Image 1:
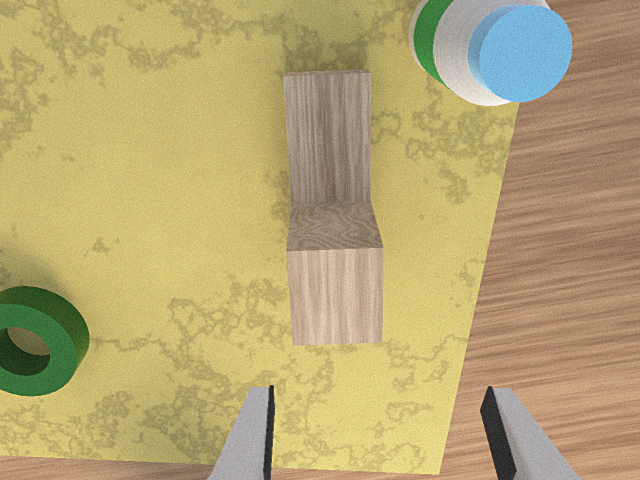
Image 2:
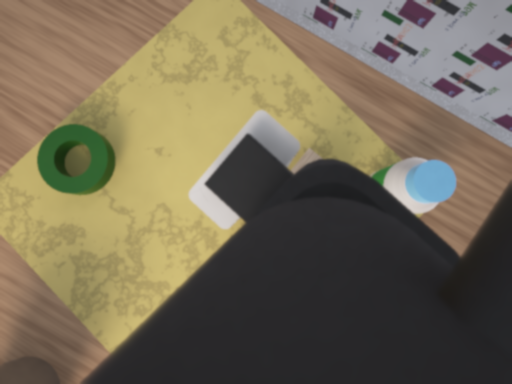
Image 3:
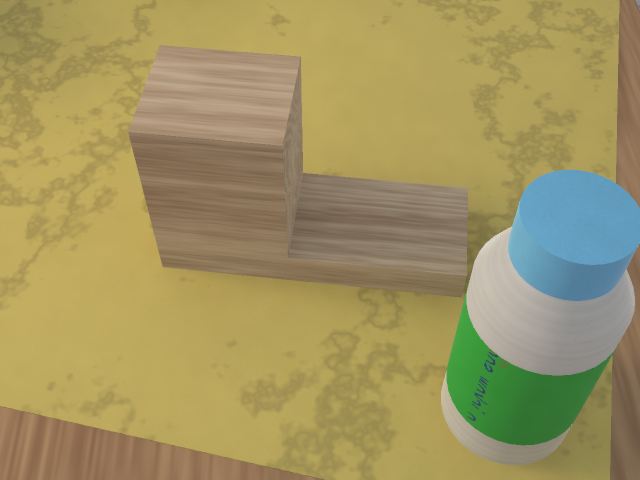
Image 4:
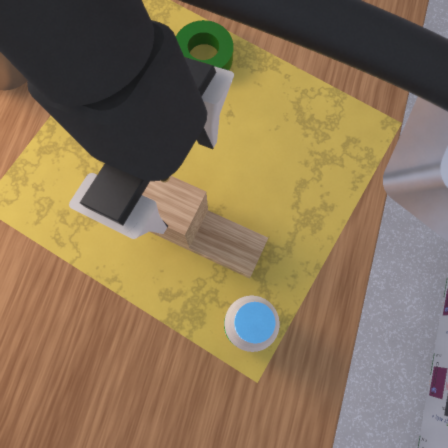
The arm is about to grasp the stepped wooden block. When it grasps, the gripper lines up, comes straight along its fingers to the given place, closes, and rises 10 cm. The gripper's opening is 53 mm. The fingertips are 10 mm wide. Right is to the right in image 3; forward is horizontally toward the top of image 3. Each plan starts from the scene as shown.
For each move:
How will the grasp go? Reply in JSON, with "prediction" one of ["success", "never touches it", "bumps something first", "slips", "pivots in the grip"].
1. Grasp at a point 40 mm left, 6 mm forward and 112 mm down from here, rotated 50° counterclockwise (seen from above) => {"prediction": "slips"}
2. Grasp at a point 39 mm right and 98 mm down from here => {"prediction": "never touches it"}
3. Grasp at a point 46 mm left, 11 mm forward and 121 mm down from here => {"prediction": "success"}
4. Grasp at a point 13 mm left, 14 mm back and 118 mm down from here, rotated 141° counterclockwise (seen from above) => {"prediction": "slips"}
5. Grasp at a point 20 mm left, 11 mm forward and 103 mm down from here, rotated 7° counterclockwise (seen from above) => {"prediction": "success"}
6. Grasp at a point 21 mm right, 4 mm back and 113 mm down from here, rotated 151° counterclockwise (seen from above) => {"prediction": "never touches it"}
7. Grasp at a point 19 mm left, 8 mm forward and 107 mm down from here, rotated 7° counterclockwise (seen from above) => {"prediction": "success"}
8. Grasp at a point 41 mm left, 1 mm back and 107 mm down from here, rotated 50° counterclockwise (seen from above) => {"prediction": "slips"}
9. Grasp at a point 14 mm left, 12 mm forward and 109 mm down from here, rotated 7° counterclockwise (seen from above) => {"prediction": "success"}
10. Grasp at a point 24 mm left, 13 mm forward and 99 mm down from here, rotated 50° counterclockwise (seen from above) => {"prediction": "bumps something first"}
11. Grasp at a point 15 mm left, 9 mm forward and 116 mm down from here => {"prediction": "success"}
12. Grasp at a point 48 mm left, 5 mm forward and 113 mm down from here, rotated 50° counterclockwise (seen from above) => {"prediction": "slips"}
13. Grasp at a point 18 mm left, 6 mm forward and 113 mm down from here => {"prediction": "success"}
